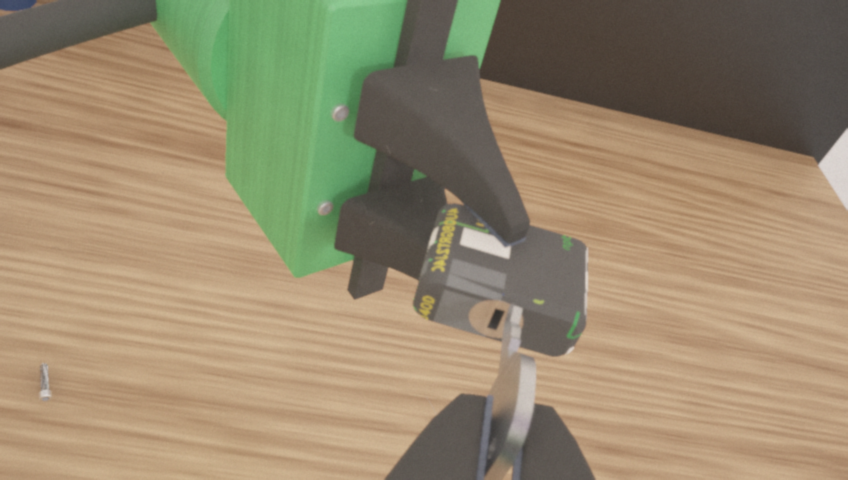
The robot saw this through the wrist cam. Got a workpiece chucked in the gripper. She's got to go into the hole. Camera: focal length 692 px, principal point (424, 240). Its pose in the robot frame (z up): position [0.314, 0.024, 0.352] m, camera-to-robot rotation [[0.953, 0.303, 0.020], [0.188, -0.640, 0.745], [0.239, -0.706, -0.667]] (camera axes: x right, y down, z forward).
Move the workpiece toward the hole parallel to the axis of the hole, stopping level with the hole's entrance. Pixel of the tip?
(515, 304)
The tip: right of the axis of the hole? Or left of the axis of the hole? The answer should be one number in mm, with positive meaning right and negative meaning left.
3.9
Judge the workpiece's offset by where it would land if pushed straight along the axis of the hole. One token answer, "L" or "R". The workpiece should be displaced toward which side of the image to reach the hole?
L
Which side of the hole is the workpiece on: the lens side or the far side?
the lens side
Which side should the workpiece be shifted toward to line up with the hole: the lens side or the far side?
the far side
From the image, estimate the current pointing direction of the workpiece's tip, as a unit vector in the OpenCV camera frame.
[0.17, -0.60, 0.78]
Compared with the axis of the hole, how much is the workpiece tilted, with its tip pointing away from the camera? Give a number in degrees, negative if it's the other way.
4
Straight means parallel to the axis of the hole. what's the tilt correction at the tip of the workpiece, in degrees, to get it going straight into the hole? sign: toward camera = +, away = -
+4°
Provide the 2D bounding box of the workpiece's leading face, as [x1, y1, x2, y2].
[509, 301, 520, 310]
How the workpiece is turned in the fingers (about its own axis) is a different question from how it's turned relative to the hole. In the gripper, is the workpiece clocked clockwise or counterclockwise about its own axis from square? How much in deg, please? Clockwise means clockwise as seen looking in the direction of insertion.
Clockwise, 17 degrees
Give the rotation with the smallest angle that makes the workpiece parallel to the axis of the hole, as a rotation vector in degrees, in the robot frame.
[4, 0, 0]
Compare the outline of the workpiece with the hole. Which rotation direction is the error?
Clockwise
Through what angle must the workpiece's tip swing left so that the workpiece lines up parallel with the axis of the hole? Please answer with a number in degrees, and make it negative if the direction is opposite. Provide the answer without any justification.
-1
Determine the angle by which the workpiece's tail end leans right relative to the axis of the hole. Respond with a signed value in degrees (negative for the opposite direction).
1
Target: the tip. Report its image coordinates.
(514, 305)
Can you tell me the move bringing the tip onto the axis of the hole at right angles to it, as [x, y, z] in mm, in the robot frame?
[-2.5, 0.0, -6.6]
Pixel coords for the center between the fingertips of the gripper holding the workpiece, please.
(505, 407)
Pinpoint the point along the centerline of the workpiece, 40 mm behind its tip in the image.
(499, 449)
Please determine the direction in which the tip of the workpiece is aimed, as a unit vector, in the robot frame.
[0.00, 1.00, -0.06]
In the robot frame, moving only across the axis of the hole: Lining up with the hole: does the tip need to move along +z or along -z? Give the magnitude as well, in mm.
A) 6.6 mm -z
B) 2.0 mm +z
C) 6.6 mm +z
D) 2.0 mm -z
A
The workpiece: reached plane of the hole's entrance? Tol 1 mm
Yes
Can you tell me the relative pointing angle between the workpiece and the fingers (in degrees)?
0 degrees
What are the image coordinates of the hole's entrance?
(495, 319)
